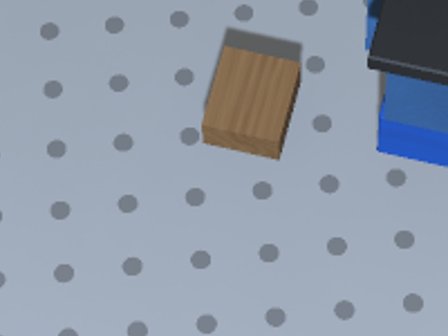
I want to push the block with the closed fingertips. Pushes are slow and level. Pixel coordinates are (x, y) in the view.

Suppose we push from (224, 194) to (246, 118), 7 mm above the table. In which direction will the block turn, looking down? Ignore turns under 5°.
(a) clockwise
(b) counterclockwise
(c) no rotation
c
